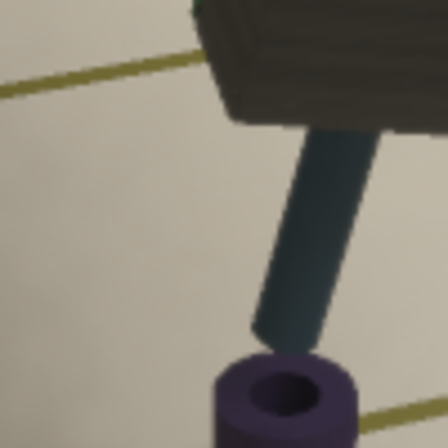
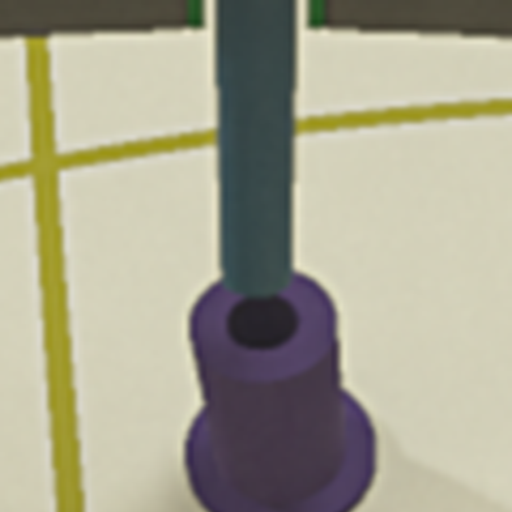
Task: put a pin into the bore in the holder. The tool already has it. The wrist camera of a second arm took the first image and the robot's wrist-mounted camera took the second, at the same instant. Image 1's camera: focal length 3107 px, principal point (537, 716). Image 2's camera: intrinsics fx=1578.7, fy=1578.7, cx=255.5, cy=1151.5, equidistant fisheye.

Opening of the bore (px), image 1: (285, 393)
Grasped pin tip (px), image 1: (285, 332)
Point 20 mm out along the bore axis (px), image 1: (284, 108)
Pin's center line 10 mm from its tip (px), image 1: (324, 197)
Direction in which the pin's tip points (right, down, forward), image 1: [-0.28, 0.69, 0.67]
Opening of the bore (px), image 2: (262, 321)
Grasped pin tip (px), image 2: (255, 274)
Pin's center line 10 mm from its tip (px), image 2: (255, 131)
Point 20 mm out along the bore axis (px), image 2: (228, 85)
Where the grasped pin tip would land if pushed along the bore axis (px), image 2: (262, 321)
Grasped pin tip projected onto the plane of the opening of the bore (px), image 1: (285, 393)
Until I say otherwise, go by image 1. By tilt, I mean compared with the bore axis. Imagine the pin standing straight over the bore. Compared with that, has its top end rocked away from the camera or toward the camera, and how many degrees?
Toward the camera, 2 degrees.
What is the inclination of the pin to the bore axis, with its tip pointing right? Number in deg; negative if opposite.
-13
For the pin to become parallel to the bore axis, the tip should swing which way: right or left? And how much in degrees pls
13 degrees right
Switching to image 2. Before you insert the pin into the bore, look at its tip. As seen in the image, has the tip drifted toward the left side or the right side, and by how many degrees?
The left side, 6 degrees
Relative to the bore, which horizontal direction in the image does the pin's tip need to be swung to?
Right
